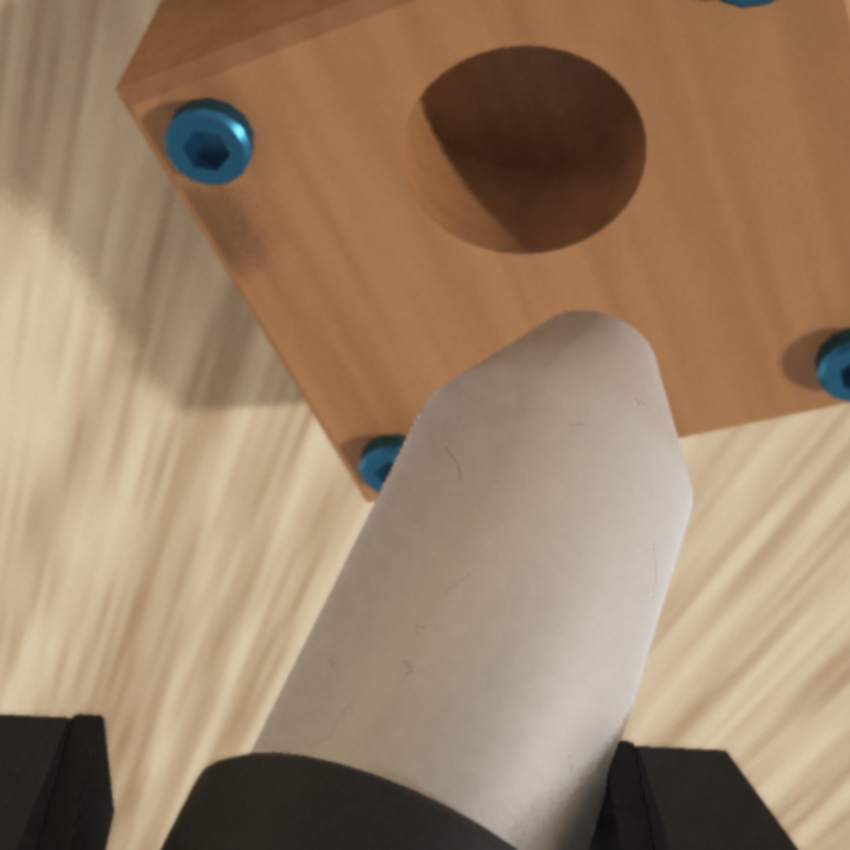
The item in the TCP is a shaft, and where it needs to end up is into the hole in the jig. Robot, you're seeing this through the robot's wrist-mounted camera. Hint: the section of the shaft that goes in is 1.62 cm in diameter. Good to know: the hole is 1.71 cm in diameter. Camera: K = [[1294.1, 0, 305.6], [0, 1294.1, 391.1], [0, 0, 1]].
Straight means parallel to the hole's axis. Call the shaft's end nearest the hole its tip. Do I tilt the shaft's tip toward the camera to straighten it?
No.

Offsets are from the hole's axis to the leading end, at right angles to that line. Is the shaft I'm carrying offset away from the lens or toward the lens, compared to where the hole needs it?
It's offset away from the lens.

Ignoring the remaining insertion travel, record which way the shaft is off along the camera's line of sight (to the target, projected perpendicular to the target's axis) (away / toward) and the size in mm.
Away, 3 mm

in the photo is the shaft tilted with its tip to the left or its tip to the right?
right

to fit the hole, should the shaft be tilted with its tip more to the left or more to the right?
left

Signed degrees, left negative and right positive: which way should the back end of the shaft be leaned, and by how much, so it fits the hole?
+15°

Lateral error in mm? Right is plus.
5 mm

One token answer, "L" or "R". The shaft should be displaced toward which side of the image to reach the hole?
L

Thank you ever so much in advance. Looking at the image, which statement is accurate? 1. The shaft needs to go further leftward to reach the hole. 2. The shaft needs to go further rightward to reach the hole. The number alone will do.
1
